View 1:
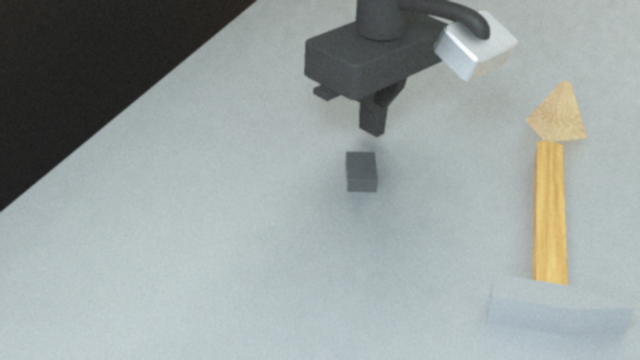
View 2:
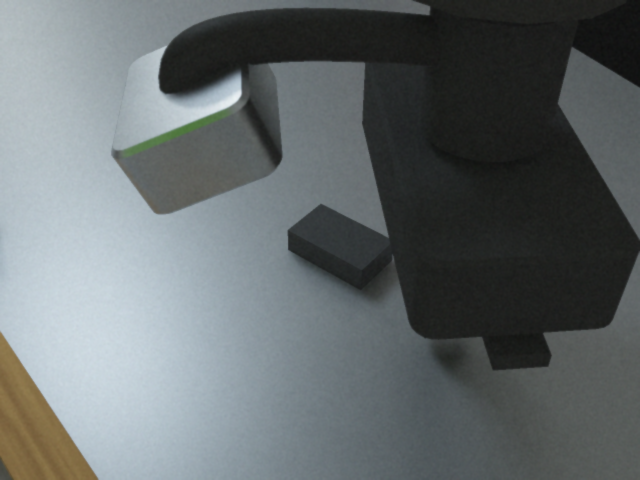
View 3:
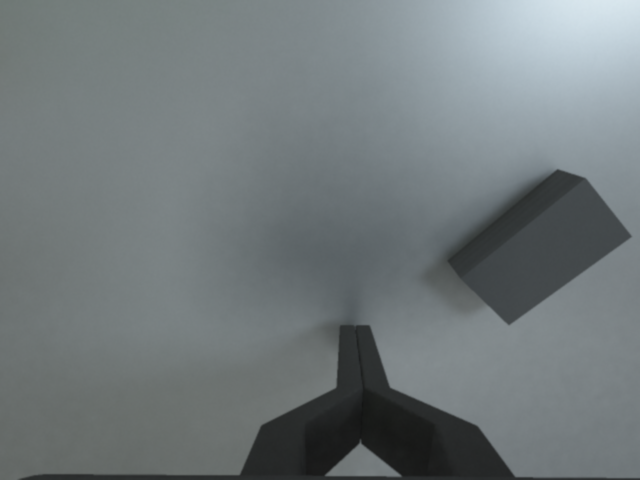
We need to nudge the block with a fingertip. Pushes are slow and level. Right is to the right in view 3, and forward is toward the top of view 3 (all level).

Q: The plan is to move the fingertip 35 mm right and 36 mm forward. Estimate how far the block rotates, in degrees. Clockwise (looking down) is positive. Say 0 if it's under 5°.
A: 21

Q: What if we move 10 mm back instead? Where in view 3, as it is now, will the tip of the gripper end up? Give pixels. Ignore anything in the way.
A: (353, 373)

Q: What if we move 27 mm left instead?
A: (272, 350)
